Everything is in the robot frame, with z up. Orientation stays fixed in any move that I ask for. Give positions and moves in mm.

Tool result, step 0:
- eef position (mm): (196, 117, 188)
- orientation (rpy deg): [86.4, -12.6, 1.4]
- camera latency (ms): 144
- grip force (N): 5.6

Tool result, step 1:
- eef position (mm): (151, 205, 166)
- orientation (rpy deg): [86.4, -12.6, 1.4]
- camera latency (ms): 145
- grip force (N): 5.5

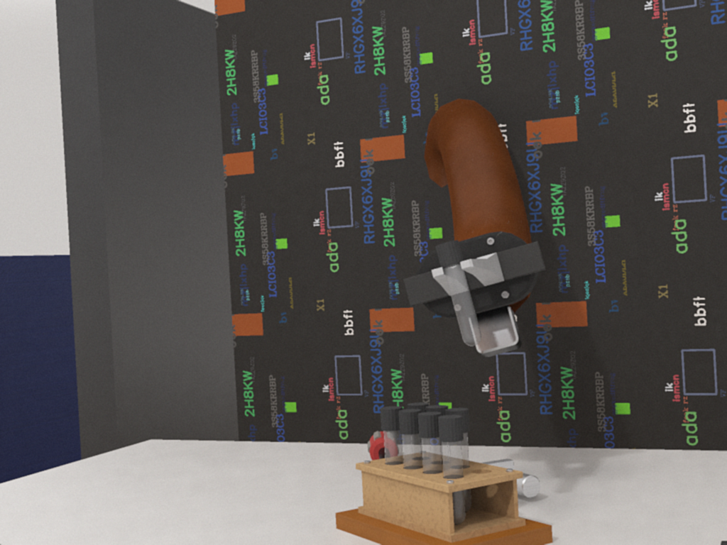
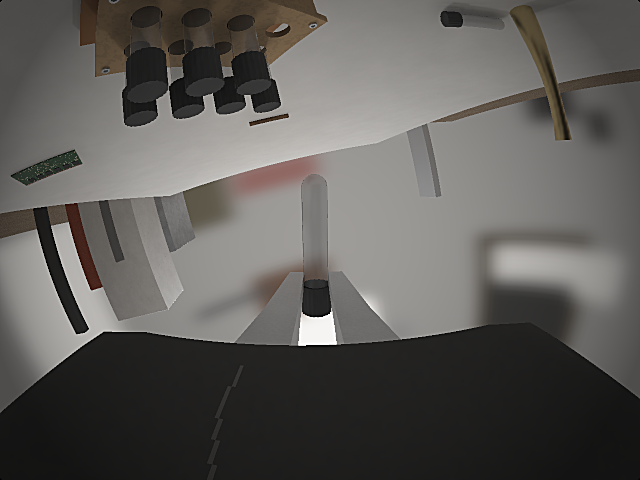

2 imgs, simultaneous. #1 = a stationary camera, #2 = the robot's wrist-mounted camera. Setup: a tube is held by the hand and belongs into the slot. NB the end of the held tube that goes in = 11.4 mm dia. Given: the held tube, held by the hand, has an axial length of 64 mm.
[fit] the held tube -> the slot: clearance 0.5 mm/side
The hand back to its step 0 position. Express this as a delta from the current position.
(45, -88, 22)
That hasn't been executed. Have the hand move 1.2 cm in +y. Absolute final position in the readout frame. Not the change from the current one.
(151, 217, 166)
